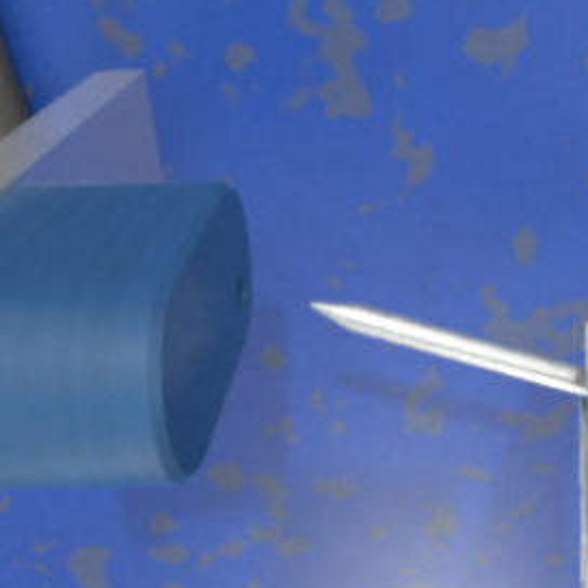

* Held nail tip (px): [311, 304]
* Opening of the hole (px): [241, 293]
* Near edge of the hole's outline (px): [237, 293]
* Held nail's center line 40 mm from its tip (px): [563, 375]
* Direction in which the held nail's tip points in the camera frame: [-0.94, -0.28, -0.21]
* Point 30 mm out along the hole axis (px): [464, 289]
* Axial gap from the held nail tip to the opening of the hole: 8.0 mm
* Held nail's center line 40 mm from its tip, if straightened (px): [585, 298]
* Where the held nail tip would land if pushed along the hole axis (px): [255, 305]

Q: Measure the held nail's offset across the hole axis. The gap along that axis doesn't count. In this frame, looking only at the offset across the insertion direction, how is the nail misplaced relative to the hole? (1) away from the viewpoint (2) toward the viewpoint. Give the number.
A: 1

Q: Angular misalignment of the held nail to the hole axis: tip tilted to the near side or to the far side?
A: Near side

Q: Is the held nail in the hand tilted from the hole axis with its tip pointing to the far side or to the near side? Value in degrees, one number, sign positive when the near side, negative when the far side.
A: 10

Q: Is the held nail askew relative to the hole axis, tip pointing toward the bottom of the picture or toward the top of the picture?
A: Up

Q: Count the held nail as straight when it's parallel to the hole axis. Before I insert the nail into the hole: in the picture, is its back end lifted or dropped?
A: Dropped
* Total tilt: 20 degrees
